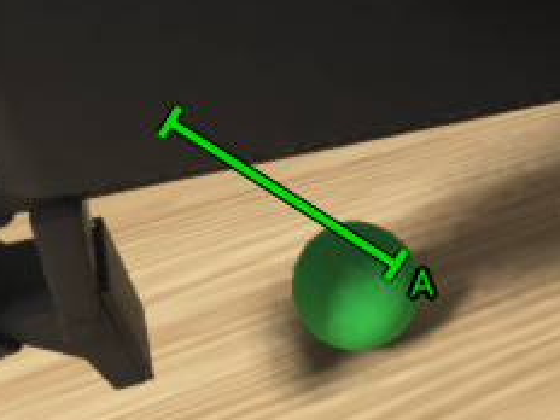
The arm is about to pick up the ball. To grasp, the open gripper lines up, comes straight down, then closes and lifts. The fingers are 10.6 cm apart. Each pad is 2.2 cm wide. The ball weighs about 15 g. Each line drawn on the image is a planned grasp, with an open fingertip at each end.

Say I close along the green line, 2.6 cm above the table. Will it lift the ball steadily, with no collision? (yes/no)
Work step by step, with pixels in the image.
Open fingertips: (170, 122) and (395, 265)
Way in: a finger hits the ball at (375, 260).
Answer: no
